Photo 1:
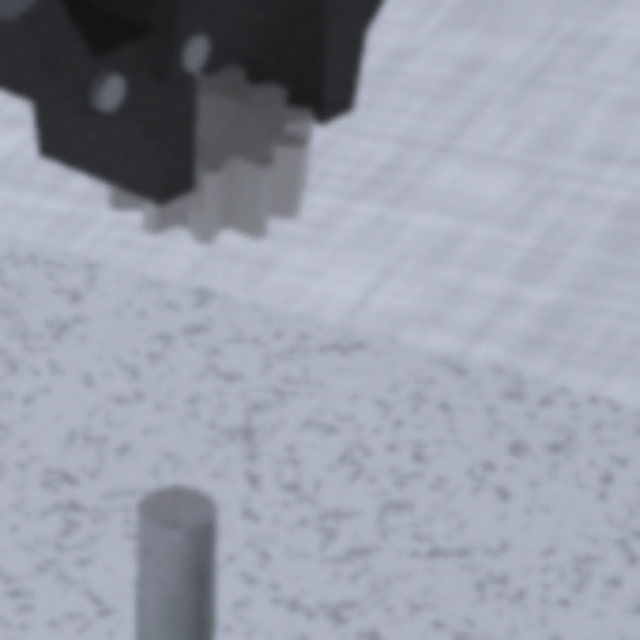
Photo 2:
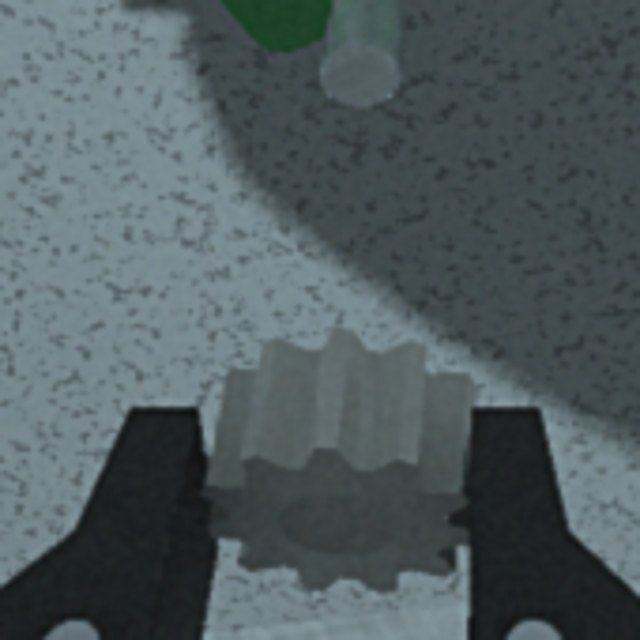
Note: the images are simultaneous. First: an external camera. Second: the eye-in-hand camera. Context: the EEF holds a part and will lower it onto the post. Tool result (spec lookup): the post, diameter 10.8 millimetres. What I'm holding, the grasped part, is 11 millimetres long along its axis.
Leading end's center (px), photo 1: (202, 188)
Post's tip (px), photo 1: (177, 503)
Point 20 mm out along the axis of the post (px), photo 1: (180, 372)
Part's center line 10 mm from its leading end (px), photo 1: (209, 121)
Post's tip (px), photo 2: (359, 79)
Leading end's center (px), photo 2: (354, 406)
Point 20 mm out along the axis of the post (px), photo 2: (344, 199)
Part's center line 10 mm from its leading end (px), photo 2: (340, 516)
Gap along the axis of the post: 45.7 mm
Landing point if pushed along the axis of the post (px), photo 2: (386, 80)
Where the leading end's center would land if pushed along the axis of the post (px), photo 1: (196, 494)
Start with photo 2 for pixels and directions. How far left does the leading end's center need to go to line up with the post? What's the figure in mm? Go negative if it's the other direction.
3.6
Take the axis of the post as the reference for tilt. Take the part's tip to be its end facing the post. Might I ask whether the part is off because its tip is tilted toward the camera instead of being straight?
Yes
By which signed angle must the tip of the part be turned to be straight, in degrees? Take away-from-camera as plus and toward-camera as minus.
+7.2°
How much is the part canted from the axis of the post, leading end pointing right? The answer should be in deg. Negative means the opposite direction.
1.4
